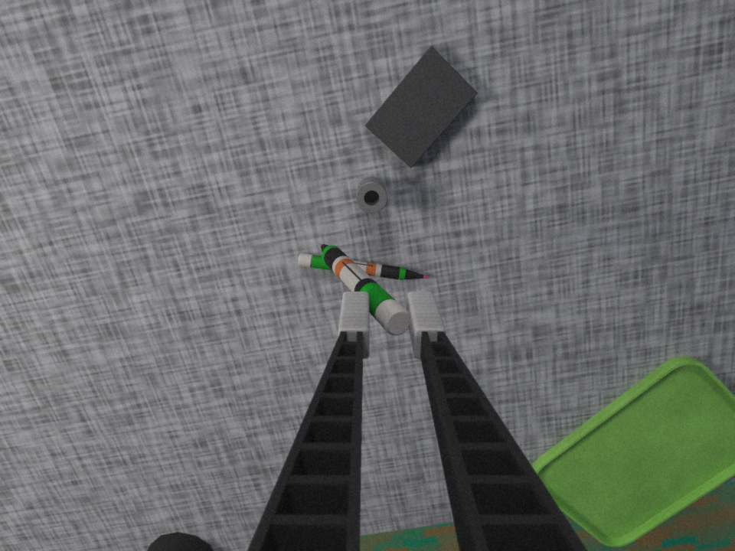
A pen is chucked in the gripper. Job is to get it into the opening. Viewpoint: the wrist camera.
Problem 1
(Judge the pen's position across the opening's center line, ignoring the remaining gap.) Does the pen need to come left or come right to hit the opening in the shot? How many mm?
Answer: Right, 29.8 mm

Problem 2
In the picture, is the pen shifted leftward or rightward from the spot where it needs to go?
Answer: It's shifted leftward.

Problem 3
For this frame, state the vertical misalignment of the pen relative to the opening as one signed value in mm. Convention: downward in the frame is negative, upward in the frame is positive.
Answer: -12.4 mm

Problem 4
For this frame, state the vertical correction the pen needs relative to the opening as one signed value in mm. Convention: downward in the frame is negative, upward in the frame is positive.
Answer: +12.4 mm

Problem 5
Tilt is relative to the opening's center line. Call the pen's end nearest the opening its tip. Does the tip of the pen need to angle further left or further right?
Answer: Further right
